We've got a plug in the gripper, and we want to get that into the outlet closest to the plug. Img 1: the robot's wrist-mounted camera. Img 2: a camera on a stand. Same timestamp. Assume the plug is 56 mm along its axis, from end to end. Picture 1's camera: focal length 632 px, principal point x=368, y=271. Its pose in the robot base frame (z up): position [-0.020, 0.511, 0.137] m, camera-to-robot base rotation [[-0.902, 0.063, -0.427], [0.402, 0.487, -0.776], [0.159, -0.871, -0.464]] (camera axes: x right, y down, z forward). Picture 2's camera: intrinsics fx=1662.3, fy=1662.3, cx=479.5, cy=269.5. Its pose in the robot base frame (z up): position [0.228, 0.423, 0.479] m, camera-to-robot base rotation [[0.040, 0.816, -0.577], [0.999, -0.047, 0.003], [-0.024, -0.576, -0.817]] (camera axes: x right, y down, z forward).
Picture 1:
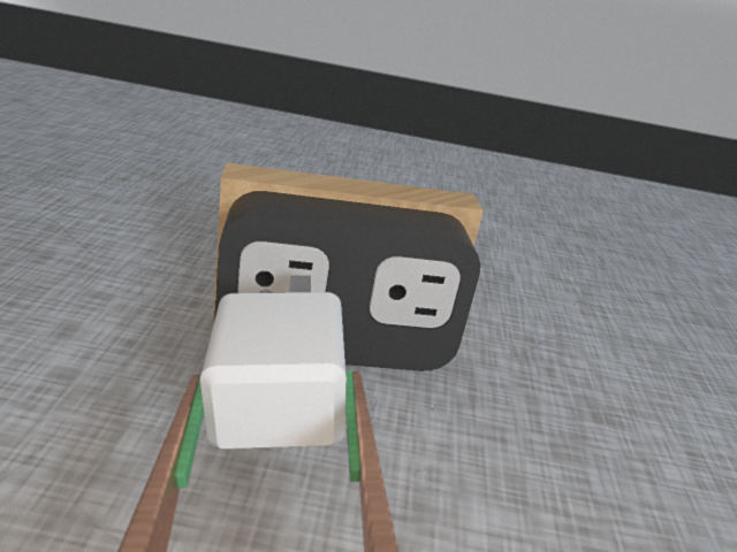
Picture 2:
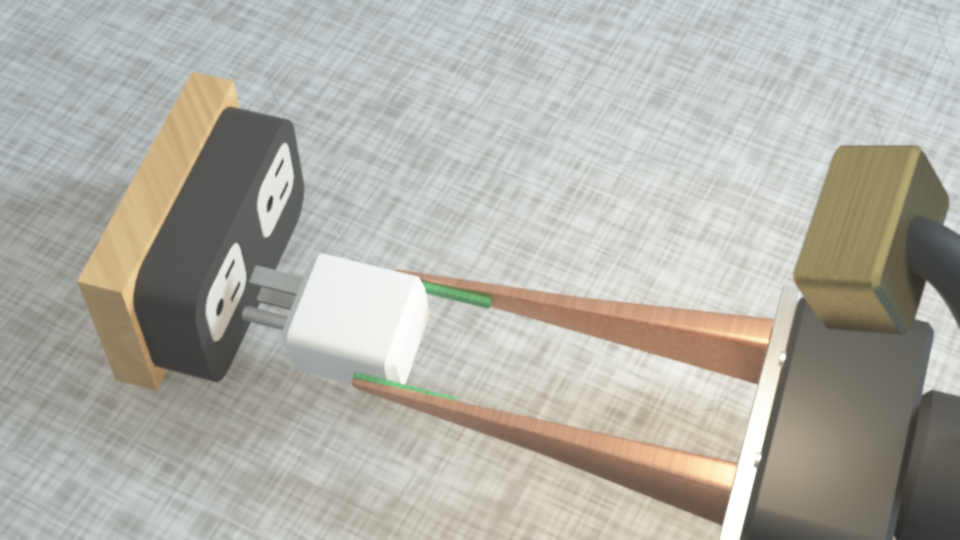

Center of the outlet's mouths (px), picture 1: x=282, y=280
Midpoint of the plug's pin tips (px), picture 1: x=284, y=294
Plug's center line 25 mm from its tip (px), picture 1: x=280, y=340
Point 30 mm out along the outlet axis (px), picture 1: x=278, y=332
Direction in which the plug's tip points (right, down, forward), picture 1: [-0.07, -0.48, 0.87]
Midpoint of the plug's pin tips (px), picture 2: x=250, y=297
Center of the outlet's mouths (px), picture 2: x=226, y=292
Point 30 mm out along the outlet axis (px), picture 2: x=312, y=314
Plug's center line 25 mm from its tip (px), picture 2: x=322, y=315
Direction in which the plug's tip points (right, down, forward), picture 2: [-0.95, -0.23, 0.19]
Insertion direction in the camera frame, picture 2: [-0.95, -0.23, 0.19]
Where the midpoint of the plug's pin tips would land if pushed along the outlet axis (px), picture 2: x=228, y=291
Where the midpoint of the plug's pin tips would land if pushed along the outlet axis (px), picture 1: x=285, y=282
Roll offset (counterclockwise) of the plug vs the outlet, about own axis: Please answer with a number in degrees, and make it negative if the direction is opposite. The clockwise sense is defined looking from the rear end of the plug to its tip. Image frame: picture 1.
+8
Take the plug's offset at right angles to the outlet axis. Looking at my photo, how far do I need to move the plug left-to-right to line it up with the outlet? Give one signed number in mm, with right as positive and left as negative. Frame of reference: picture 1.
-1.0 mm
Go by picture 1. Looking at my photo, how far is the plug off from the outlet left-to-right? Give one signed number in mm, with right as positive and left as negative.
+1.0 mm
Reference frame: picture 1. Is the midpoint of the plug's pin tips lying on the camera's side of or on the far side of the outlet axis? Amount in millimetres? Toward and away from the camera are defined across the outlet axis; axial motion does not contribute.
0.6 mm to the far side
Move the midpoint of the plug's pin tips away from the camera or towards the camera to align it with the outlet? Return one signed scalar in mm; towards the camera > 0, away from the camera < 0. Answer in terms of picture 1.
+0.6
